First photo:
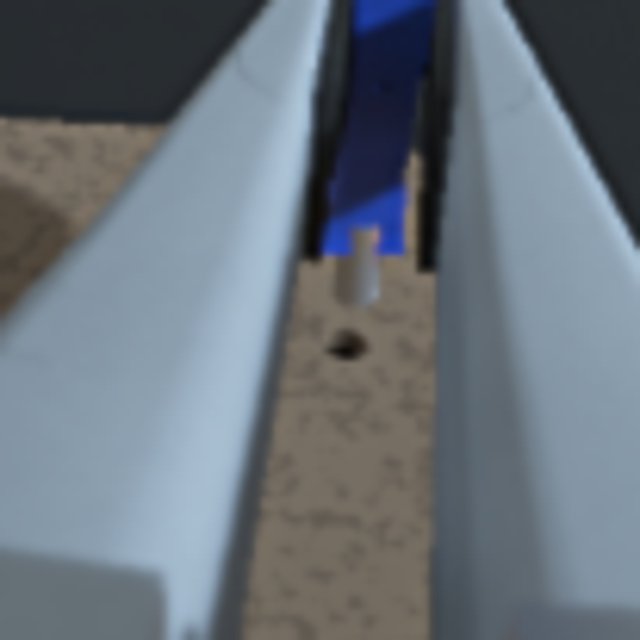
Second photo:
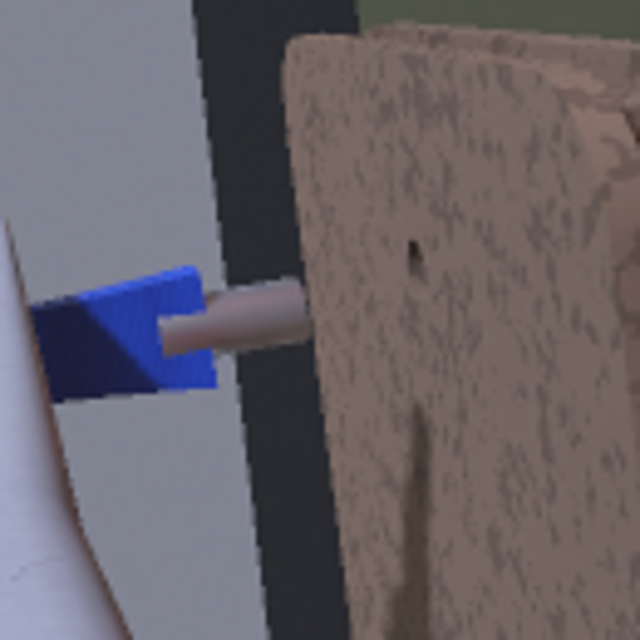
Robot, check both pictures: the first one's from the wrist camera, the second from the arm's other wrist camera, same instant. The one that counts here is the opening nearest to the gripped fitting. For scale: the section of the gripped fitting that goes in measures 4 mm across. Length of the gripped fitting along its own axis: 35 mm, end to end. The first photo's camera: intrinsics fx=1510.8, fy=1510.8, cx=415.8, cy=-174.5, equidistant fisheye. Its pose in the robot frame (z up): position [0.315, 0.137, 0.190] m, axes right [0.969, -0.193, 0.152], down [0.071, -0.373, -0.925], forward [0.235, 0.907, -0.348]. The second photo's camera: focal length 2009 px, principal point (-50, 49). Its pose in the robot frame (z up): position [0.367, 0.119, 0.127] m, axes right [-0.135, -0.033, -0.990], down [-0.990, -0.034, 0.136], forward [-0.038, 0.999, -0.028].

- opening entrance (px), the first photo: (345, 344)
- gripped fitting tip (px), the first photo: (352, 295)
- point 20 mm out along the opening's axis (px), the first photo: (374, 173)
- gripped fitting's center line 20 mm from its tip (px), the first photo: (378, 112)
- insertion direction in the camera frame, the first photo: [-0.15, 0.93, 0.35]
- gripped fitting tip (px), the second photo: (301, 308)
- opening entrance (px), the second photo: (417, 275)
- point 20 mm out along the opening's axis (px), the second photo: (103, 319)
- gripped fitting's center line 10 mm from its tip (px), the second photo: (142, 336)
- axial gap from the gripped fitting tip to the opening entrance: 7.9 mm
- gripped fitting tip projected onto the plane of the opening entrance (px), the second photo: (428, 290)
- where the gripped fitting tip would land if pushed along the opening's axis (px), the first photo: (341, 359)
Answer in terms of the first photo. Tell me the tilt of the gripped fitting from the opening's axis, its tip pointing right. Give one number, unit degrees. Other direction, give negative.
1
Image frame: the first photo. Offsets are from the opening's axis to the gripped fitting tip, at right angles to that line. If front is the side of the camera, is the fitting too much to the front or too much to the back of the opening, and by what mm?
Too much to the front, 2.2 mm.
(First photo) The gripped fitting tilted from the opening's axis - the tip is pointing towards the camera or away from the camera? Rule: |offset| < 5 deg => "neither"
neither
